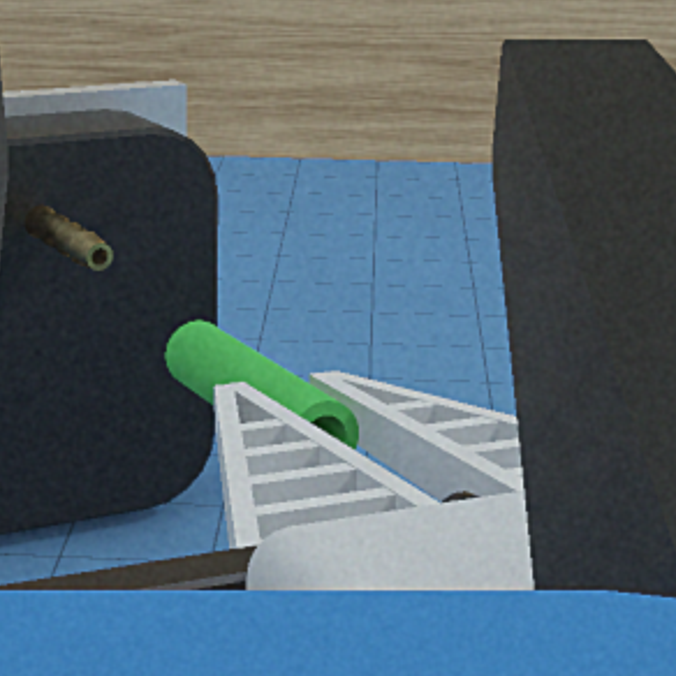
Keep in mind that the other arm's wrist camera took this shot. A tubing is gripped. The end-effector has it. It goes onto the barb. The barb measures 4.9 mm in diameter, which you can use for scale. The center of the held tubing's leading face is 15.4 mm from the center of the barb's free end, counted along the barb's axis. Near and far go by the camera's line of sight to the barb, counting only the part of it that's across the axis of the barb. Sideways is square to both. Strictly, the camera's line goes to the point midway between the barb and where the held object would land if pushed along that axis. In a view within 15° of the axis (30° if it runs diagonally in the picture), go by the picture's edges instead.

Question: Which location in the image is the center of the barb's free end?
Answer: (99, 256)

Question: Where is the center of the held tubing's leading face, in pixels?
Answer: (195, 352)

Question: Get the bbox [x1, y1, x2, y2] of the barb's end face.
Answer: [87, 243, 112, 270]

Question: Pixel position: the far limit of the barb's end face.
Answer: (110, 263)

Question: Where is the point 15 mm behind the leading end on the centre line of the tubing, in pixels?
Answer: (239, 381)

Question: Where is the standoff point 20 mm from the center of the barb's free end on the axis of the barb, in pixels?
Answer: (161, 293)

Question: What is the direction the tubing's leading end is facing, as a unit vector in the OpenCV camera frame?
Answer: [-0.39, -0.16, 0.91]

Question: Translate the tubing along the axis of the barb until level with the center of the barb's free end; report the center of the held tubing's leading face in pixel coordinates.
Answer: (147, 322)

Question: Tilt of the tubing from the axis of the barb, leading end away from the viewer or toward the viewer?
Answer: away

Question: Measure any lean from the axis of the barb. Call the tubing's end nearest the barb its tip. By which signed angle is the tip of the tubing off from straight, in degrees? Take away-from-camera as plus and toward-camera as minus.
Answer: +5°

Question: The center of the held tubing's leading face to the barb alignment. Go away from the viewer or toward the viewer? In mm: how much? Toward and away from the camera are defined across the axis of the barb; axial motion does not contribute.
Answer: toward, 11.7 mm

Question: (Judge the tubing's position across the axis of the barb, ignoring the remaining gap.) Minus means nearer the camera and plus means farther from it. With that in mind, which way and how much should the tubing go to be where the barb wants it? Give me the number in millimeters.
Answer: -11.7 mm

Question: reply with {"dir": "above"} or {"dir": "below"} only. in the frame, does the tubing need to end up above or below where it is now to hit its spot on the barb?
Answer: {"dir": "above"}

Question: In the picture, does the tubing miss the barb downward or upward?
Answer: It misses downward in the picture.
